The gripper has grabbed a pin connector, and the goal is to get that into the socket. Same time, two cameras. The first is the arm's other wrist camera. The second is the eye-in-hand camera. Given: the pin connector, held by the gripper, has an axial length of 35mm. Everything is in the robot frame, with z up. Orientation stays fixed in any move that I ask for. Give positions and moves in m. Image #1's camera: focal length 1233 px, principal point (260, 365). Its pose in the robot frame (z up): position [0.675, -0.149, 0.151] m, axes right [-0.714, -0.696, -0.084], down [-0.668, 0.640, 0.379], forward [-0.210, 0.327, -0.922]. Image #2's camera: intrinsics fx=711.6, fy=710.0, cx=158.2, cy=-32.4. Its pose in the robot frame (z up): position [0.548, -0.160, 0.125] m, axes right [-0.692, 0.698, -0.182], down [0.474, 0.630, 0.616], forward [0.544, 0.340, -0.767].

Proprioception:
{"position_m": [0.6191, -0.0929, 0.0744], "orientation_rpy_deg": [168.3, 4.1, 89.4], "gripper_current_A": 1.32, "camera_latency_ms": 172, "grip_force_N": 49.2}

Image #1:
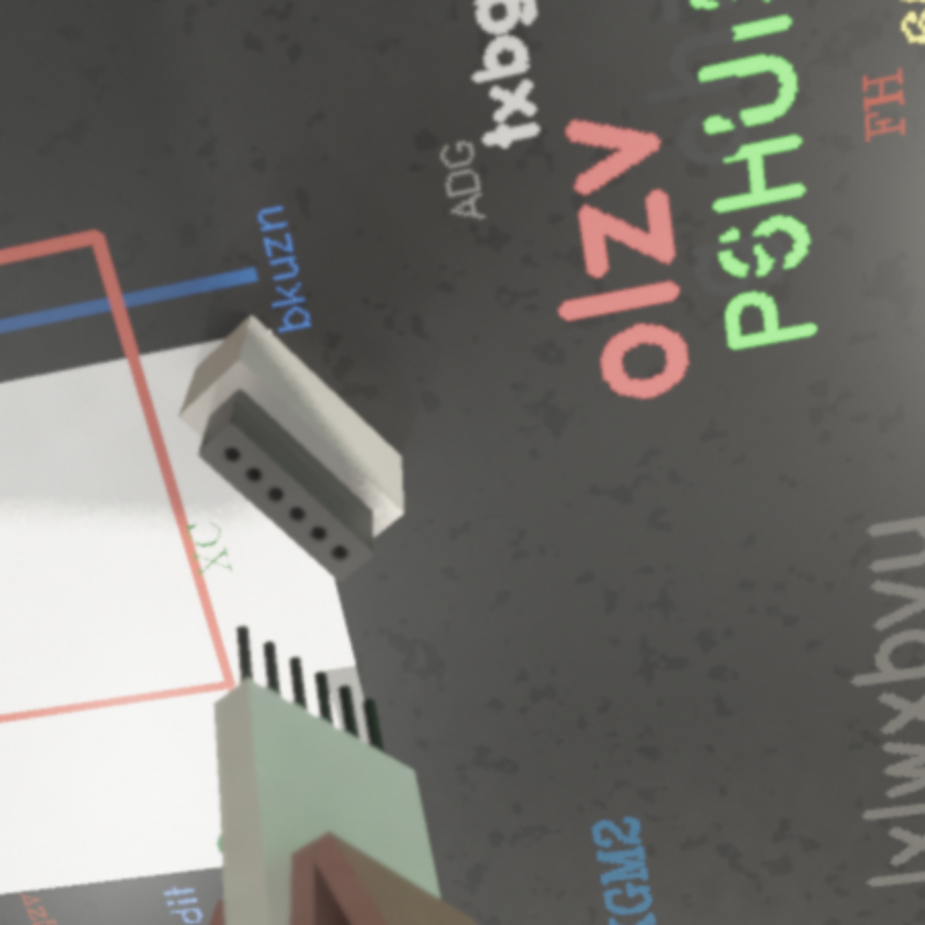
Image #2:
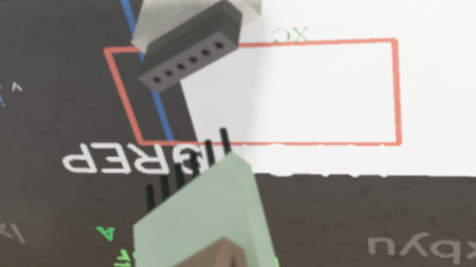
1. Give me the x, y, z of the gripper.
[0.6191, -0.0929, 0.0744]
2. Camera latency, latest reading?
172 ms
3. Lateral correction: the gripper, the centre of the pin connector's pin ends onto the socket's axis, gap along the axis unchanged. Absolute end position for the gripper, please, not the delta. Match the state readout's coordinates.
[0.6243, -0.0929, 0.0744]
